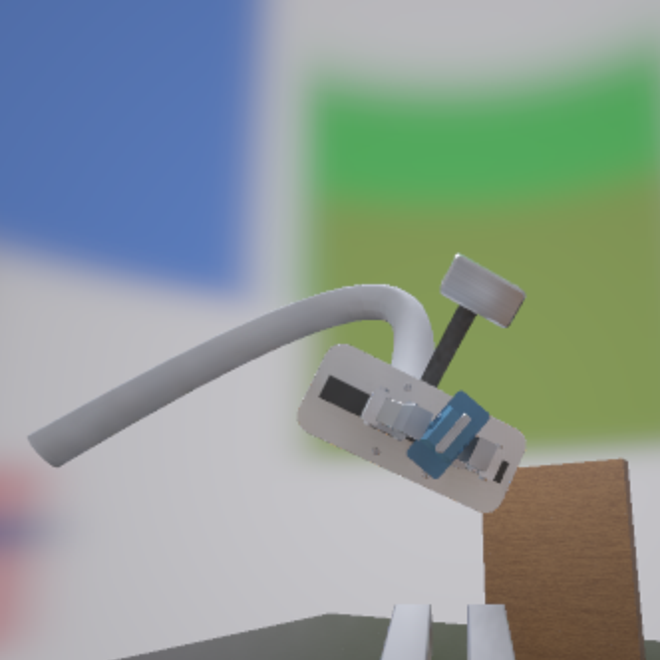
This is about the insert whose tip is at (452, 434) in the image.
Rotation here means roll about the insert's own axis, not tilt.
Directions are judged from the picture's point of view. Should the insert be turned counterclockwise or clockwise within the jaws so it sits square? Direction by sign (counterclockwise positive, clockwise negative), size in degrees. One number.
14.9
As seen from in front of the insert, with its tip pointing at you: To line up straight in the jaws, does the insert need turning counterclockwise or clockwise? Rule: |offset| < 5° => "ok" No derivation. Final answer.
Counterclockwise
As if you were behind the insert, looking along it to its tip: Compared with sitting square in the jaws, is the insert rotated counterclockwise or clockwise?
Counterclockwise
